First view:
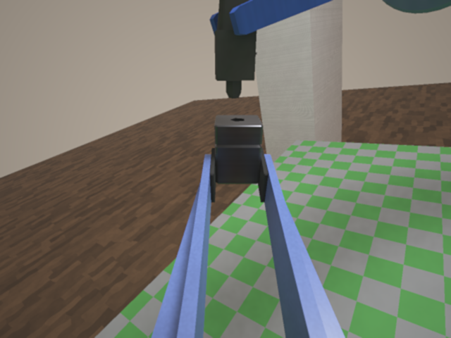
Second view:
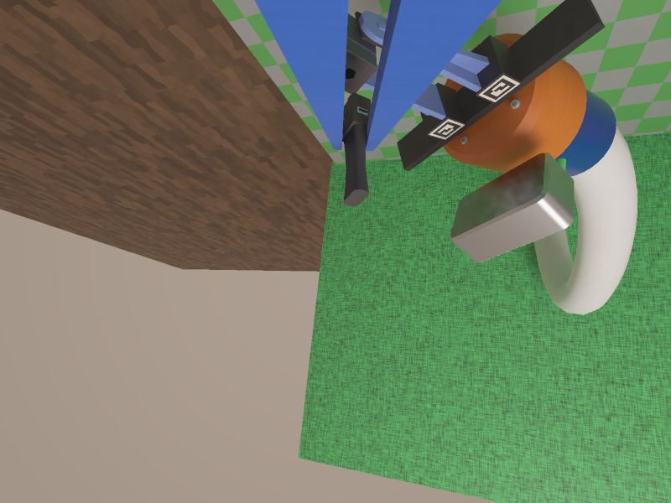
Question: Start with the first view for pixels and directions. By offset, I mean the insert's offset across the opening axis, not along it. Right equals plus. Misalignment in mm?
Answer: -1.6 mm
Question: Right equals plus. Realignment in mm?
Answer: 1.6 mm
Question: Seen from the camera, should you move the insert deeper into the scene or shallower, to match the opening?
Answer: Deeper
